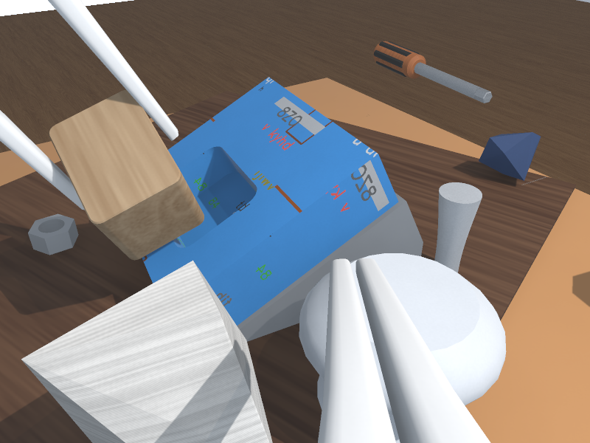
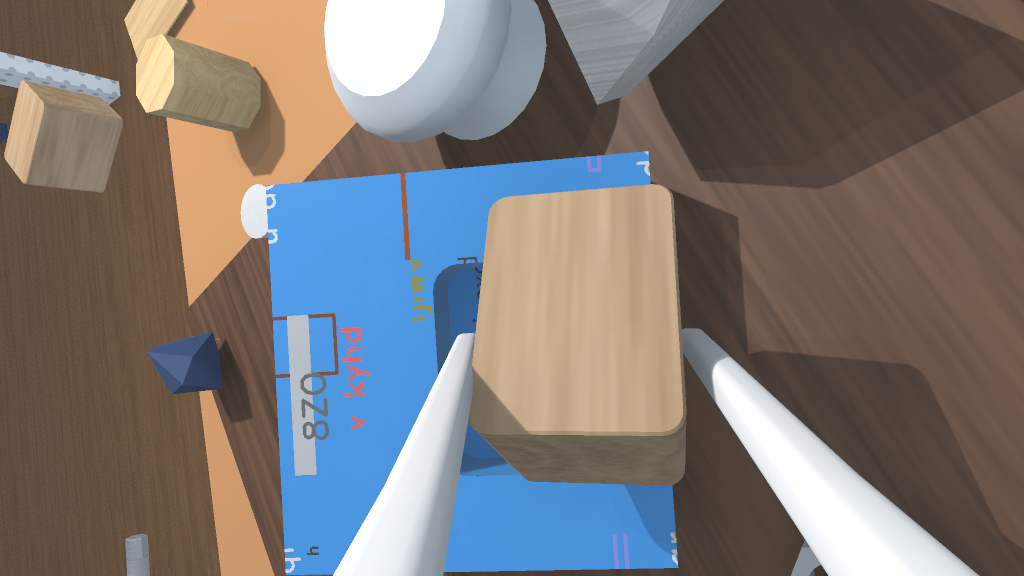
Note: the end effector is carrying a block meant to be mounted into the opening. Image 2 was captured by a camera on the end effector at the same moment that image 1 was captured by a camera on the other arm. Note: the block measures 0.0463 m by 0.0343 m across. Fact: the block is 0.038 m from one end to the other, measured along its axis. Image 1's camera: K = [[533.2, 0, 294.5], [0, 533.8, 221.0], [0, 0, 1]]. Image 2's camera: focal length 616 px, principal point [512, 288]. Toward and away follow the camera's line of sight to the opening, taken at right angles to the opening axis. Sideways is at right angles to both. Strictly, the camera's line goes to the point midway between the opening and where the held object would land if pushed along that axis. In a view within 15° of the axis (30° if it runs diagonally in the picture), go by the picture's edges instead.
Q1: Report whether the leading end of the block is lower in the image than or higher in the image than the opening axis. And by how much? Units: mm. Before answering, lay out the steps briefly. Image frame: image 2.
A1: Leading end at [599, 376], opening at [518, 366]
Gap along the axis ≈ 12.3 mm
Pushed straight in, it lands at [597, 370]
Its miss has a component of 2.9 px down in the image
Scale that way ≈ 4.13 px/mm
Offset = 2.9 / 4.13 = 0.7 mm
Answer: 0.7 mm lower
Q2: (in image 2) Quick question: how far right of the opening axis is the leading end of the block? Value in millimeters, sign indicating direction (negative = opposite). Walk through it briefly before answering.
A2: Leading end at [599, 376], opening at [518, 366]
Gap along the axis ≈ 12.3 mm
Pushed straight in, it lands at [597, 370]
Its miss has a component of 79.6 px right
Scale that way ≈ 4.13 px/mm
Offset = 79.6 / 4.13 = 19.3 mm
Answer: 19.3
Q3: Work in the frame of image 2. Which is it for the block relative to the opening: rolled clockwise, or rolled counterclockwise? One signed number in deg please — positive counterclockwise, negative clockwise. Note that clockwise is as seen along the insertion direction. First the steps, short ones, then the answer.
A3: Across its leading end, its midline runs from [526, 377] to [677, 375]
Matched to the opening, that would run from [526, 381] to [677, 371]
So it's rolled about 3° clockwise
Answer: -3
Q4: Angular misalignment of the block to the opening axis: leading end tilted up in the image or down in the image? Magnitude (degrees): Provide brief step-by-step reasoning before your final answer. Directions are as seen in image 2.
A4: Leading end at [599, 376]
30 mm back along its center line: [580, 318]
If it were straight, that would be at [605, 396]
The difference has a component of 76.9 px up in the image
At about 5.68 px/mm, that's 76.9 / 5.68 = 13.5 mm
Its rear end leans asin(13.5 / 30) = 27° that way, so its leading end points down in the image
Answer: 27° down
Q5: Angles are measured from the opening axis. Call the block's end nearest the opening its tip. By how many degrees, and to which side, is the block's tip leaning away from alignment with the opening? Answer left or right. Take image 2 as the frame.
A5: 8 degrees, right
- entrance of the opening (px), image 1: [200, 192]
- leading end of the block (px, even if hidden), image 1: [146, 198]
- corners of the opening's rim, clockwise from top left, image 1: [147, 193], [217, 142], [262, 192], [180, 253]
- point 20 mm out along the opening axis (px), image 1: [174, 160]
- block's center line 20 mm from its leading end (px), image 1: [129, 175]
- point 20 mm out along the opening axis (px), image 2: [509, 376]
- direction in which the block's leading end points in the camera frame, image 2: [0.23, 0.47, 0.85]
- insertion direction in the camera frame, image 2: [0.11, 0.02, 0.99]
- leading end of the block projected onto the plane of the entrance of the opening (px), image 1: [163, 217]
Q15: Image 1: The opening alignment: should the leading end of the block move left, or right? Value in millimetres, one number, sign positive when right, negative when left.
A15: 19.0
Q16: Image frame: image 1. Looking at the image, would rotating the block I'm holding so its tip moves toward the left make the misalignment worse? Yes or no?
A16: Yes
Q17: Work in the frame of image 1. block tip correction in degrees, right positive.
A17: 4
